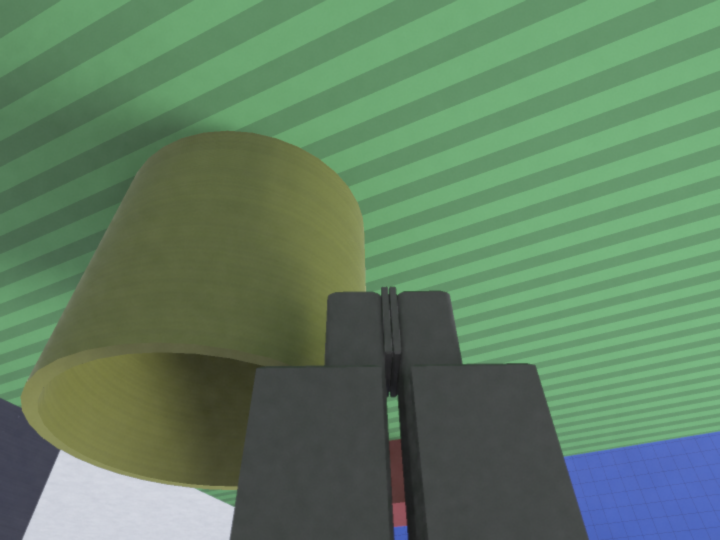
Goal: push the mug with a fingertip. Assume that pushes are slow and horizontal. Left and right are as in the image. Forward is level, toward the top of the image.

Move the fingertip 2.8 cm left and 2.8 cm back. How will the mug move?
It slides along with almost no turn.

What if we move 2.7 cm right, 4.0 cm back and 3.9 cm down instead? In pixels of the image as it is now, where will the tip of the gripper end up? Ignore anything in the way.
(455, 290)

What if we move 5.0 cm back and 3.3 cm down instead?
(376, 324)

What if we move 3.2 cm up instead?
(396, 461)

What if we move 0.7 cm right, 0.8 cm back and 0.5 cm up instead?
(418, 351)

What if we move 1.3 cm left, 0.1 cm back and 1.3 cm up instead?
(324, 366)

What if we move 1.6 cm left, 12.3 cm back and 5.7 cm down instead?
(338, 373)

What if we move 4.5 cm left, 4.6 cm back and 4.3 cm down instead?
(248, 297)

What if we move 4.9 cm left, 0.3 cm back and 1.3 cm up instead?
(150, 372)
